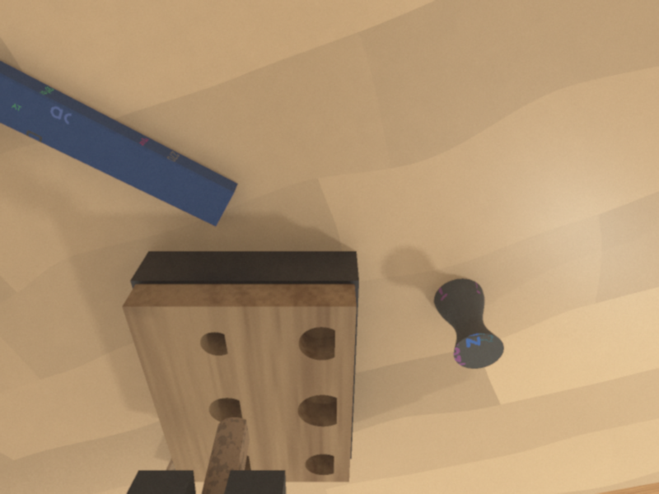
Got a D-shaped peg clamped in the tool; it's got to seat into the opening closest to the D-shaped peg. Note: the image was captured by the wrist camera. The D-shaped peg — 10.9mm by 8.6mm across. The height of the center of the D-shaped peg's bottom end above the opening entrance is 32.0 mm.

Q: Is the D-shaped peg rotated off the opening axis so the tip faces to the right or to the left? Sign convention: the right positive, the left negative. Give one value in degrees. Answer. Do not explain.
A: 0
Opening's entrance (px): [216, 344]
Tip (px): [236, 429]
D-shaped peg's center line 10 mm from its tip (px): [230, 463]
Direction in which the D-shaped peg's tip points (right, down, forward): [0.00, -0.54, 0.84]
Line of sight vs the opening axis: 47 degrees
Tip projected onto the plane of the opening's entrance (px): [253, 346]
